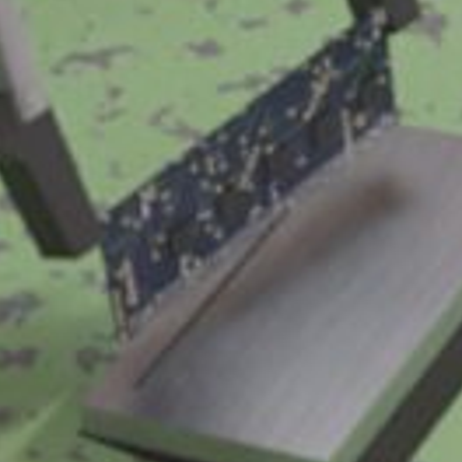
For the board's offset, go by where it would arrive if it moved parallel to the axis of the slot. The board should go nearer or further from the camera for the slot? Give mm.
Nearer, 3.8 mm.
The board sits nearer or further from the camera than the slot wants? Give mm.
Further, 3.8 mm.
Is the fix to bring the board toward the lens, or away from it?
Toward the lens, 3.8 mm.
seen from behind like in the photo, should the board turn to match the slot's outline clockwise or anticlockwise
anticlockwise
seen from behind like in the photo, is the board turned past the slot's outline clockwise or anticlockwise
clockwise
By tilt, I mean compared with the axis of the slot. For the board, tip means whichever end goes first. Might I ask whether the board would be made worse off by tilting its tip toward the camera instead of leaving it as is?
No
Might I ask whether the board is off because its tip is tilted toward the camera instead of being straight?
No
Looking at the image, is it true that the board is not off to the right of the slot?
No
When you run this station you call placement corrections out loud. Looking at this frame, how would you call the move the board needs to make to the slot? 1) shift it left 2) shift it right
1
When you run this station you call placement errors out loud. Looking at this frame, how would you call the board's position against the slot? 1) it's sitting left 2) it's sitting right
2
